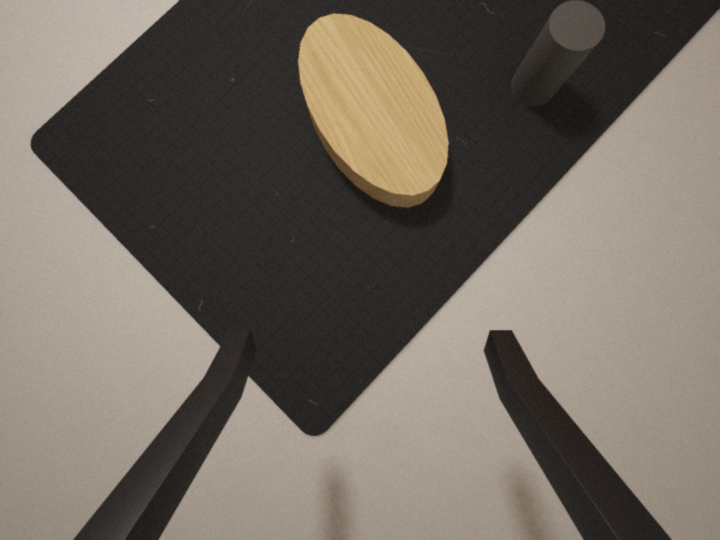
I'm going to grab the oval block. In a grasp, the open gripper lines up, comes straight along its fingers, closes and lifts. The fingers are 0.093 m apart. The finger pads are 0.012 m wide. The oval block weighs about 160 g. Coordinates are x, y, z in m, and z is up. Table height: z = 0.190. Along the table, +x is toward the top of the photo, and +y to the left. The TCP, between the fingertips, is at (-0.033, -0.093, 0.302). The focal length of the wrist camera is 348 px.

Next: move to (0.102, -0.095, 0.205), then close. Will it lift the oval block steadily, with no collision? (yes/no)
no

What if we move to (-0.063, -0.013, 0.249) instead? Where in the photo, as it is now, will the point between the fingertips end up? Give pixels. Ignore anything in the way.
(221, 386)

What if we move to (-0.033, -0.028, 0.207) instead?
(271, 328)
